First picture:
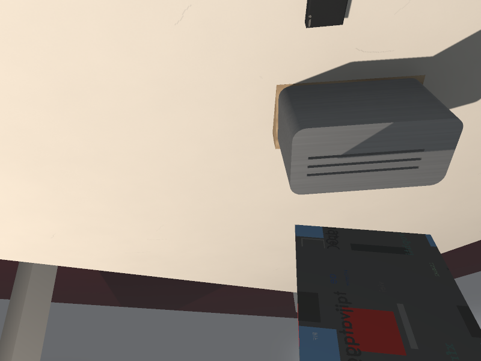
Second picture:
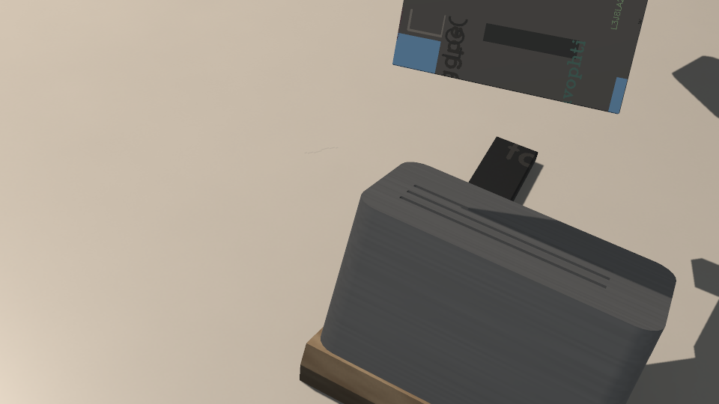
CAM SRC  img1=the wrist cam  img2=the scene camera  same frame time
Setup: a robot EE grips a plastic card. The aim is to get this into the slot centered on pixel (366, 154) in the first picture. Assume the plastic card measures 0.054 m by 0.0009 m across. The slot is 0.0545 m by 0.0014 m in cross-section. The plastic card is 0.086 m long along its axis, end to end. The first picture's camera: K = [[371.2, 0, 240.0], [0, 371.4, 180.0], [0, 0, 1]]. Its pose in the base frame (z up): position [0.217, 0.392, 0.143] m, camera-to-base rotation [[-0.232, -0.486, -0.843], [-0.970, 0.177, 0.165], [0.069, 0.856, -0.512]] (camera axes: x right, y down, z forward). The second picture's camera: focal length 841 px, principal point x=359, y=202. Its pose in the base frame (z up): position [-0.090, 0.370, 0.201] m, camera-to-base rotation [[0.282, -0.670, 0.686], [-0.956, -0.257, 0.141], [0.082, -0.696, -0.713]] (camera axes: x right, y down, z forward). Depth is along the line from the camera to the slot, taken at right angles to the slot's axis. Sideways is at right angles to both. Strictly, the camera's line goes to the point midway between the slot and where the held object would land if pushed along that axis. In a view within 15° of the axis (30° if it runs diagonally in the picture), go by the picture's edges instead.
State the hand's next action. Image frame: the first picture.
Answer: Swing the plastic card's rear end 4 degrees right and 11 degrees farther from the camera, pivoting on its tip. Turn it 3 degrees counterclockwise, as seen from its rear end. Move the plastic card 16 mm right and 5 mm closer to the camera. Then slide it straight in.
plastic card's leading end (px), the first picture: x=361, y=230
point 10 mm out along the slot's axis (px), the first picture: x=373, y=166
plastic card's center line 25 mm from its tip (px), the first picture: x=373, y=274
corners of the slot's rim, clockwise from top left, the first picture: x=310, y=156, x=422, y=149, x=422, y=151, x=310, y=159
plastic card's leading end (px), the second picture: x=499, y=88
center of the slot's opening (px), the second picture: x=510, y=226
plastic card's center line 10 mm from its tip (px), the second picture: x=509, y=44
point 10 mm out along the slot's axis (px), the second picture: x=523, y=192
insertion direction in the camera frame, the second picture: [-0.25, 0.86, 0.44]
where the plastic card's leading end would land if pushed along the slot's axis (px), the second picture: x=452, y=223
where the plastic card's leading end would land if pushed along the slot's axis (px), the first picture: x=338, y=176
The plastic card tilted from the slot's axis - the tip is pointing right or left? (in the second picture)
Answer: right
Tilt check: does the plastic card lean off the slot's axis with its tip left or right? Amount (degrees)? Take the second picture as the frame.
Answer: 8 degrees right
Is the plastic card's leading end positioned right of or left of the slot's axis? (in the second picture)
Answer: left
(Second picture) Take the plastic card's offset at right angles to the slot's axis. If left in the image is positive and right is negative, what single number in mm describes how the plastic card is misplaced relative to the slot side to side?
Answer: +14 mm
